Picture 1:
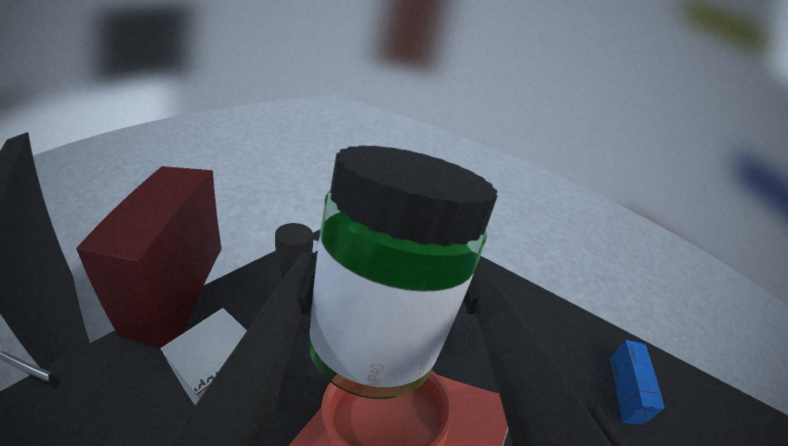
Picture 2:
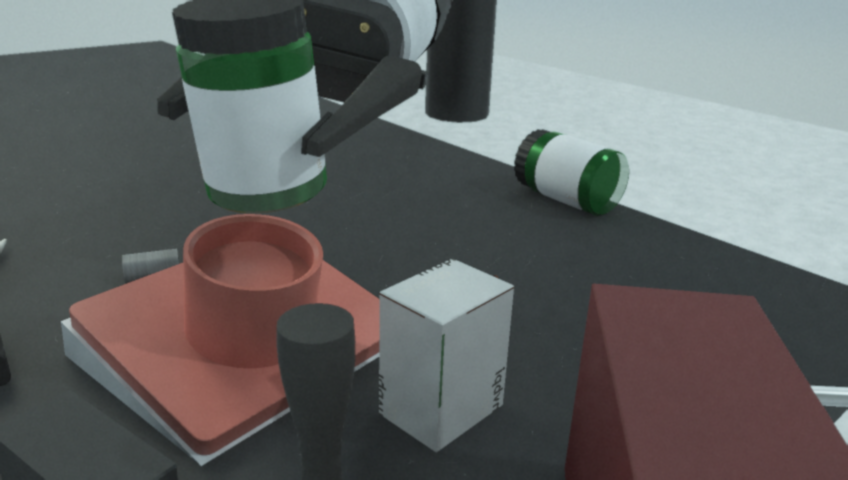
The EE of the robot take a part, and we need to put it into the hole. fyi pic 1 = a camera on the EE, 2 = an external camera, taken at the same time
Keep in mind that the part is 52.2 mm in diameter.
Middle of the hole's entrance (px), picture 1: (387, 404)
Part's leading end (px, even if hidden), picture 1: (371, 350)
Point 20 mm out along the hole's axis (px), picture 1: (386, 381)
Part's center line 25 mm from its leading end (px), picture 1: (382, 306)
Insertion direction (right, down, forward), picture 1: [-0.02, 0.91, 0.42]
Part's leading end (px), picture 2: (268, 187)
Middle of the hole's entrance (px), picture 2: (254, 249)
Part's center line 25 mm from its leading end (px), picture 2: (259, 134)
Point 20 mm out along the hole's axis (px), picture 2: (257, 213)
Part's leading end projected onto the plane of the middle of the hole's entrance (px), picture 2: (263, 257)
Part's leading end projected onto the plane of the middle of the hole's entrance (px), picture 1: (374, 397)
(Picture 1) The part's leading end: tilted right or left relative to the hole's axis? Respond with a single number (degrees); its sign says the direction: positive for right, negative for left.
-12
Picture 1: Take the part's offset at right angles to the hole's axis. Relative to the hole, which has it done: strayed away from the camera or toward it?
away
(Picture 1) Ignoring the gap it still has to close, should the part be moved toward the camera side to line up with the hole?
Yes
